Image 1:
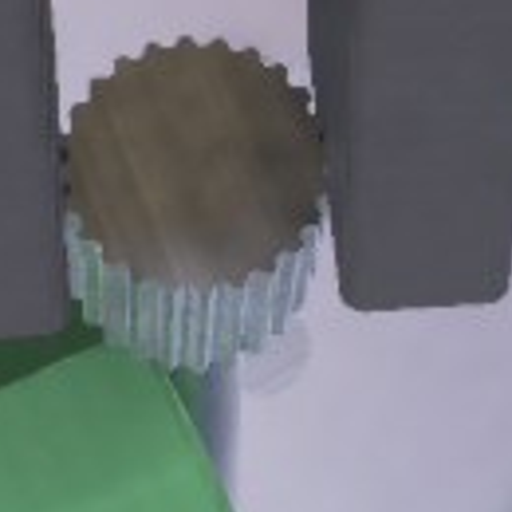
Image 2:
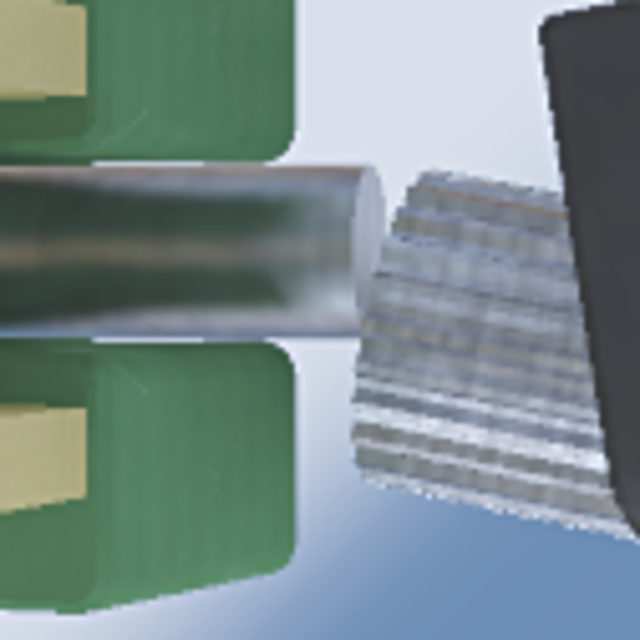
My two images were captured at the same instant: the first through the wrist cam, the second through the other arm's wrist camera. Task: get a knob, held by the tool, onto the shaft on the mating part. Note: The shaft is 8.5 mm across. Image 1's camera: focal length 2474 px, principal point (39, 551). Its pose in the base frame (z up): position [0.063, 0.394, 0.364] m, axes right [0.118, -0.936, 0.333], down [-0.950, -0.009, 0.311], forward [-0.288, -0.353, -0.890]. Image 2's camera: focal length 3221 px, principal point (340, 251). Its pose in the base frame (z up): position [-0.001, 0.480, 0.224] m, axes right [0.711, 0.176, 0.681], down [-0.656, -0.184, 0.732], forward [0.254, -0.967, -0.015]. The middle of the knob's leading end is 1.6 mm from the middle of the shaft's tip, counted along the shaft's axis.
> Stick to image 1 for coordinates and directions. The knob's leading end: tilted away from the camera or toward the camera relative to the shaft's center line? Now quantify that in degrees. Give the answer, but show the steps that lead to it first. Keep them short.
If it were straight, the knob would be seen about 31° from end-on
It's seen about 20° from end-on
Its rear end leans 31 - 20 = 11° toward the camera, so its leading end points away from the camera
Final answer: 11 deg away
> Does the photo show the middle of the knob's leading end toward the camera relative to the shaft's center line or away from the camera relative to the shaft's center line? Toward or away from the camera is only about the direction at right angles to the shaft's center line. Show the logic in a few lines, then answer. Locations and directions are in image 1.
Image 1: leading end at (189, 254), shaft at (181, 218)
Image 2: leading end at (401, 325), shaft at (371, 251)
Let g be the gap along the axis, d the offset away from image 1's camera, and s the offset to the right in image 1
s ≈ 0.5 mm
In image 1 it looks -2.2 mm out along the axis: 0.52 g + 0.85 d = -2.2
In image 2 it looks 1.4 mm out along the axis: 0.98 g + 0.07 d + 0.19 s = 1.4
Solving: g = 1.6 mm, d = -3.6 mm
Final answer: Toward
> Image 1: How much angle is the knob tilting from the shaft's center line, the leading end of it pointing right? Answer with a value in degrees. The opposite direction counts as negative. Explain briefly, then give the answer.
Leading end at (189, 254)
10 mm back along its center line: (193, 195)
If it were straight, that would be at (189, 165)
The difference has a component of 3.4 px right
At about 17.45 px/mm, that's 3.4 / 17.45 = 0.2 mm
Its rear end leans asin(0.2 / 10) = 1° that way, so its leading end points left
Final answer: -1
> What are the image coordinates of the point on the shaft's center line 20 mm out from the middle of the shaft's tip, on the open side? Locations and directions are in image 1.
(179, 26)
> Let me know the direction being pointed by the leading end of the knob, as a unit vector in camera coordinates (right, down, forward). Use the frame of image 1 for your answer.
[0.04, 0.22, 0.97]
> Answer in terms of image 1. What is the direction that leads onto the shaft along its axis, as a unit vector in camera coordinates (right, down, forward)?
[0.06, 0.40, 0.91]
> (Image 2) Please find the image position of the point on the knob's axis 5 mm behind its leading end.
(502, 346)
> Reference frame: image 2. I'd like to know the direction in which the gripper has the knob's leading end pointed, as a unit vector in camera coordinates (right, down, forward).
[-0.95, -0.19, 0.26]
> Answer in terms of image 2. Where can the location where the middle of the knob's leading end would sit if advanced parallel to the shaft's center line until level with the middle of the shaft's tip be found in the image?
(367, 325)
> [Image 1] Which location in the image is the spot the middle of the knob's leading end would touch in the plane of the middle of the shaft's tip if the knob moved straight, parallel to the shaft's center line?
(189, 267)
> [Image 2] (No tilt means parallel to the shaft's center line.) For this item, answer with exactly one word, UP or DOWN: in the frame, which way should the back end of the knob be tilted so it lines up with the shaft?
UP
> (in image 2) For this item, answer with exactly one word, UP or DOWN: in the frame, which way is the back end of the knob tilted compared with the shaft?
DOWN
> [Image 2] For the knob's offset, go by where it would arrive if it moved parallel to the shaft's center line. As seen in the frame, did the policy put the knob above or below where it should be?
Below
